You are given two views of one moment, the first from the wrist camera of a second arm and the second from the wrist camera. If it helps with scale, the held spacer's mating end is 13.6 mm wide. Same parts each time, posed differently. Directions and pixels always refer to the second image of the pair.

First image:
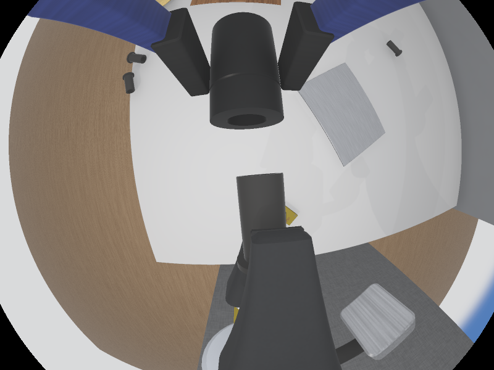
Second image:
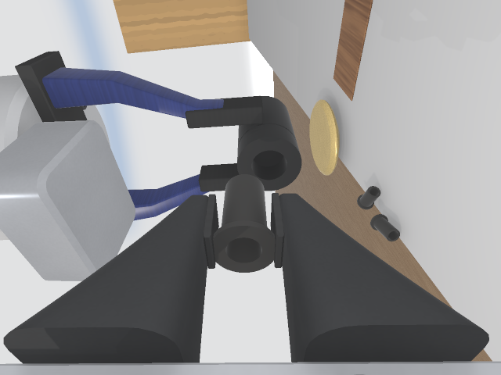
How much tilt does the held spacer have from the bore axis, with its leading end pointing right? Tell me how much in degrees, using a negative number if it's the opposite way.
0

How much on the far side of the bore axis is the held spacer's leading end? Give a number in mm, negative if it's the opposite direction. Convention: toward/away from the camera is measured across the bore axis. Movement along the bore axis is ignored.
-3

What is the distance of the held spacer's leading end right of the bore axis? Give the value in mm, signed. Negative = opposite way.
-10

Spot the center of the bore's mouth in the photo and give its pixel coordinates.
(269, 165)

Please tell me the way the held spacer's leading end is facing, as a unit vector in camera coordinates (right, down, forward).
[0.01, -0.56, 0.83]

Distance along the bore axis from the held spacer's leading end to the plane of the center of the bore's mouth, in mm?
19 mm

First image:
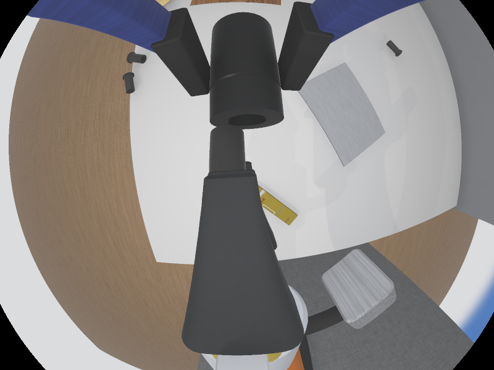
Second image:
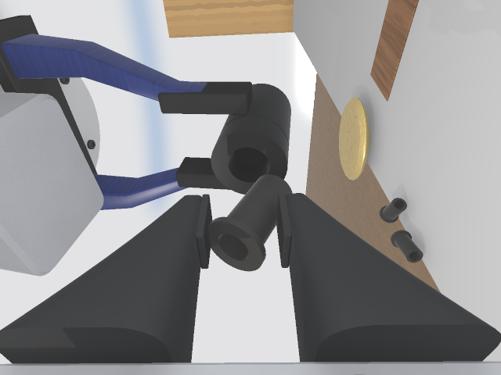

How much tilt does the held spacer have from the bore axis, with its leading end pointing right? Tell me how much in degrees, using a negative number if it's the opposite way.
20

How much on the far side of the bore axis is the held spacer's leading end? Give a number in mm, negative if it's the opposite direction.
7

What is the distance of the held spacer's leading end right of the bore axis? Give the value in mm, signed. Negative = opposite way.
10

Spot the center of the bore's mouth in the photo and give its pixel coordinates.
(248, 165)

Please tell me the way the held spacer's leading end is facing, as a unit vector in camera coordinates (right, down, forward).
[0.48, -0.54, 0.69]

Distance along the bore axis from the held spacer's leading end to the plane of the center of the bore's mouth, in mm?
3 mm

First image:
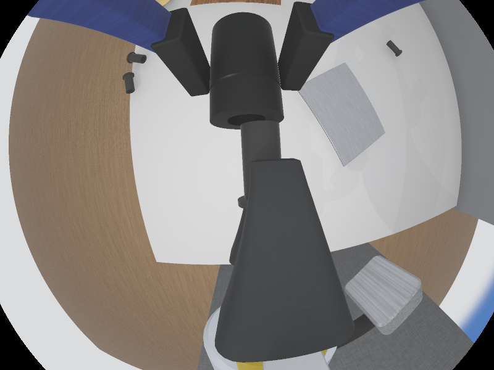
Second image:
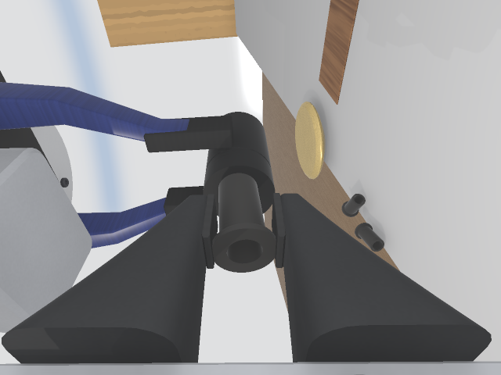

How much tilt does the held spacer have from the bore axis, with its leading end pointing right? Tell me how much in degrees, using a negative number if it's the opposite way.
-3

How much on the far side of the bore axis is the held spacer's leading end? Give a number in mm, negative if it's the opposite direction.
-4

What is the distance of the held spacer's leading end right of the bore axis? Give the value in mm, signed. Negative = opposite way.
0

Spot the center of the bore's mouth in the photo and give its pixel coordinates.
(239, 195)

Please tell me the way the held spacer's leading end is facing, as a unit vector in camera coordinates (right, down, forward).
[-0.08, -0.60, 0.80]

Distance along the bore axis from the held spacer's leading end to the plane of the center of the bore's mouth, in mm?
2 mm

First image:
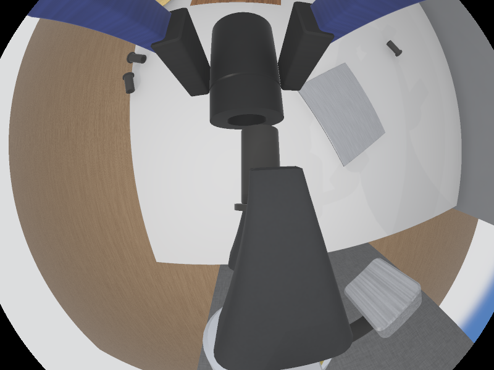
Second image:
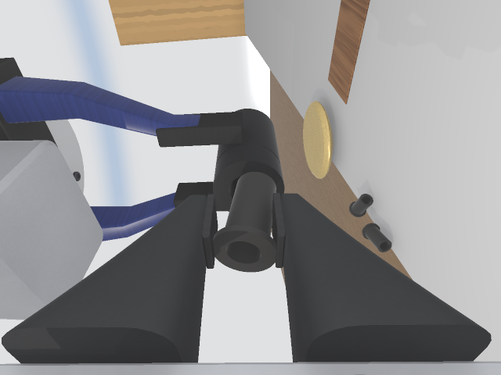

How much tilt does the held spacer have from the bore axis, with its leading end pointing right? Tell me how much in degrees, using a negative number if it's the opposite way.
9

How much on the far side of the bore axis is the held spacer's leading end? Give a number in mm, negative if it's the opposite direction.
-4

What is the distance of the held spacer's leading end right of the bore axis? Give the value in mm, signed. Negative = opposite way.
3

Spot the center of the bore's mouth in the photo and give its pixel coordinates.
(248, 190)

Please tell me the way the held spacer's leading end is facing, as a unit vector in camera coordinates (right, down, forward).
[0.16, -0.63, 0.75]

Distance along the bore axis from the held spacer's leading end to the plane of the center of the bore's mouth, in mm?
4 mm
